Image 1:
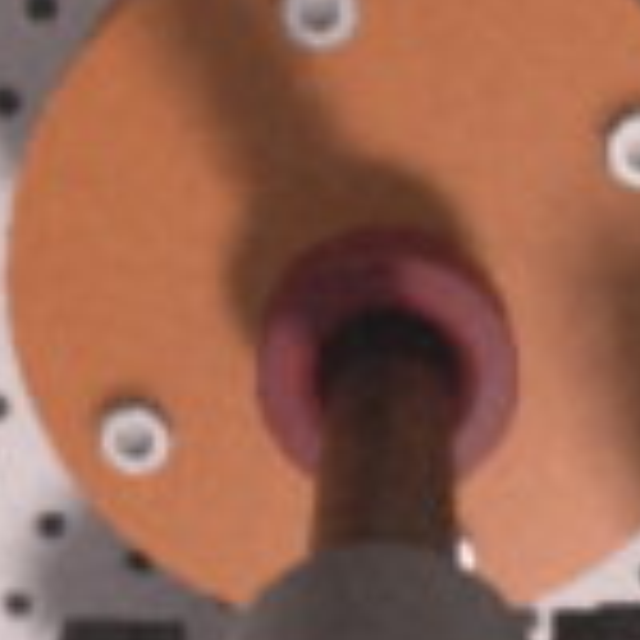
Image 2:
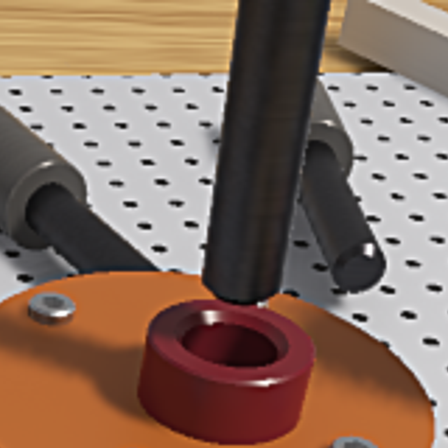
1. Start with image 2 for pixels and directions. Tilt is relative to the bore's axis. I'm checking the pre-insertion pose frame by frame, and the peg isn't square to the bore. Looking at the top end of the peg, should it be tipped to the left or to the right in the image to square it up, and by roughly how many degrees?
To the right, about 3°

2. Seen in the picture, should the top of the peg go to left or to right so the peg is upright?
right

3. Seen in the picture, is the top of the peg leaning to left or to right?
left
